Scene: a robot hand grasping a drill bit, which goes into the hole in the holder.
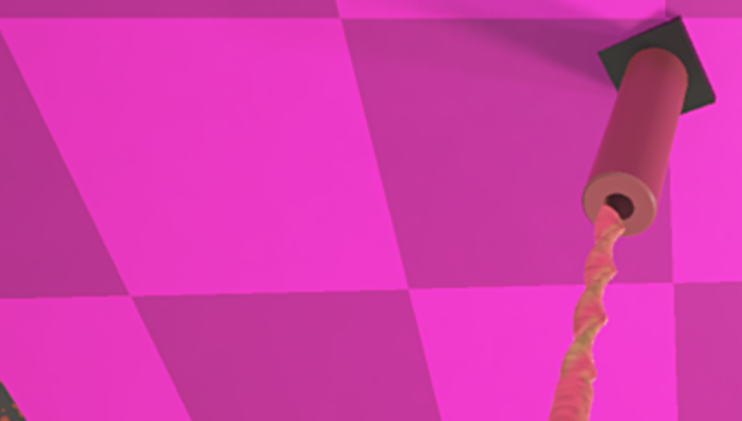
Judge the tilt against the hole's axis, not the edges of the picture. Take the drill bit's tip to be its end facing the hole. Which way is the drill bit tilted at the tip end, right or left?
Left
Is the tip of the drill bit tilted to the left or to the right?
The tip is tilted to the left.
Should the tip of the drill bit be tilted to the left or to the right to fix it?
The tip should be tilted to the right.
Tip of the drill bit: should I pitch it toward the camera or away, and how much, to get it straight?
Toward, 4°
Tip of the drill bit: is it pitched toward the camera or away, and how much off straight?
Away, 4°
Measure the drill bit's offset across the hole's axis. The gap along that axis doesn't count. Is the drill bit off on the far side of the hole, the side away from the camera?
No
